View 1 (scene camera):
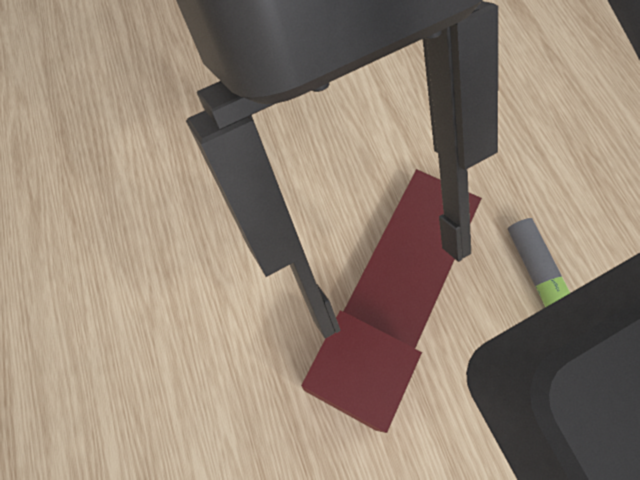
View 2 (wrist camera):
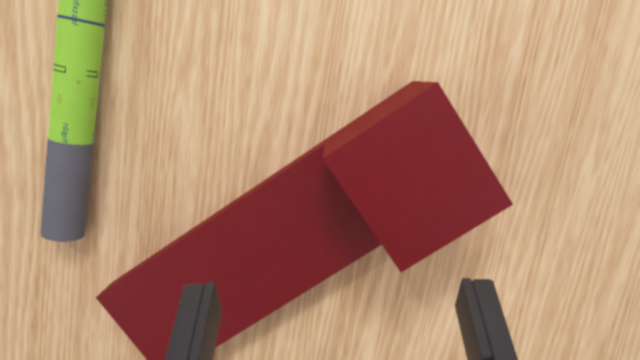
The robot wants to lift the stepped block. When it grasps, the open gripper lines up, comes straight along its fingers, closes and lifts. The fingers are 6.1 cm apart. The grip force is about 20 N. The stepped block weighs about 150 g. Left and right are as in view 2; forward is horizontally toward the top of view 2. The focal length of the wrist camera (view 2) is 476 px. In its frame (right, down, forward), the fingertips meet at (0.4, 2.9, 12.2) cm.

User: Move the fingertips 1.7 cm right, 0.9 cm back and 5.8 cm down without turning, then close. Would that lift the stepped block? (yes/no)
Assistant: no
